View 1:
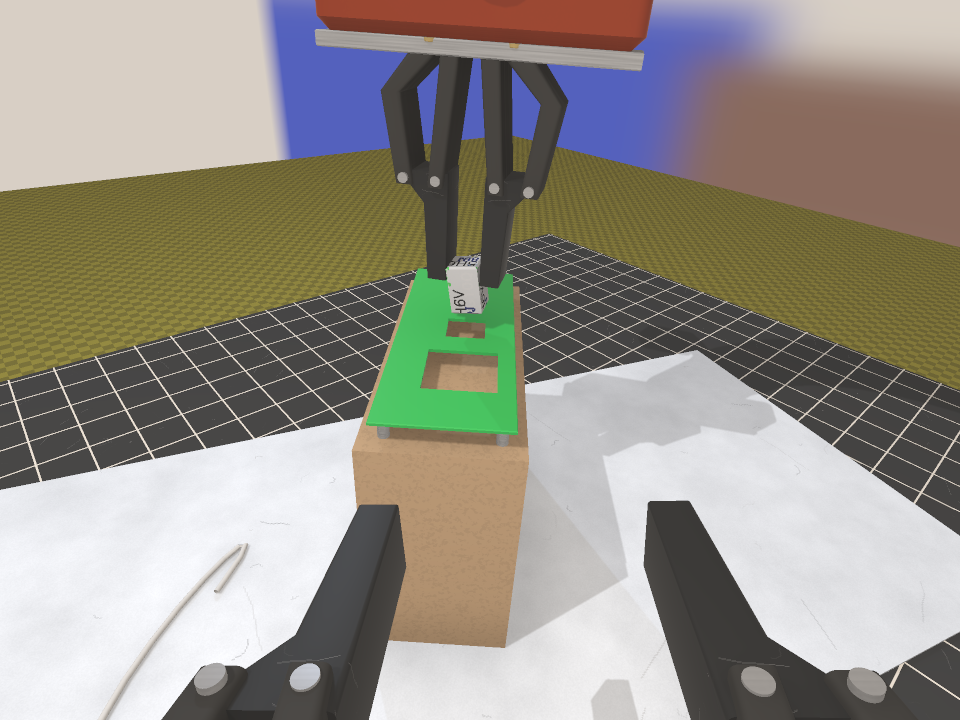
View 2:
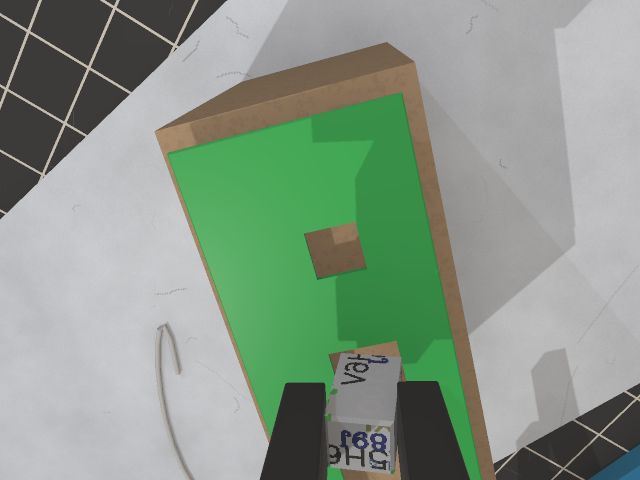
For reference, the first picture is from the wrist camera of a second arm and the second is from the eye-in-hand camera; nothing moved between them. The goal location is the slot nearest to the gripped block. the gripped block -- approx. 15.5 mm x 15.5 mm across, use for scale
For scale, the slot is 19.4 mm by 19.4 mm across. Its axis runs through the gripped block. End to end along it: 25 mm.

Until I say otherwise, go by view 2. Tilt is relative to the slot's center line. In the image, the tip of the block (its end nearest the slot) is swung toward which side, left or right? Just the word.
right
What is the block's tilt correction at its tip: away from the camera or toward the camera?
The tip needs 2° away from the camera.
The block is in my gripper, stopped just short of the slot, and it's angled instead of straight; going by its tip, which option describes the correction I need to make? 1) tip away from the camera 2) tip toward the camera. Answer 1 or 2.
1
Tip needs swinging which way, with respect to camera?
Away from the camera.
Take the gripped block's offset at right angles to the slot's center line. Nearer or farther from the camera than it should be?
nearer
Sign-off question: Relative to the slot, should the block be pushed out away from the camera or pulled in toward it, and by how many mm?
Out away from the camera, 6.1 mm
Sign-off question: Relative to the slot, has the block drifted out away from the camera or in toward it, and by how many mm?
In toward the camera, 6.1 mm
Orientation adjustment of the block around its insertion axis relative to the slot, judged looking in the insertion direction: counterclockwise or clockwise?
counterclockwise
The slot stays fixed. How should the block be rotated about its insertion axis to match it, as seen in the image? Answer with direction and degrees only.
counterclockwise 12 degrees
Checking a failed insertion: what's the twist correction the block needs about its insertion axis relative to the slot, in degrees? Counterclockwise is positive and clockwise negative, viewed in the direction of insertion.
12°
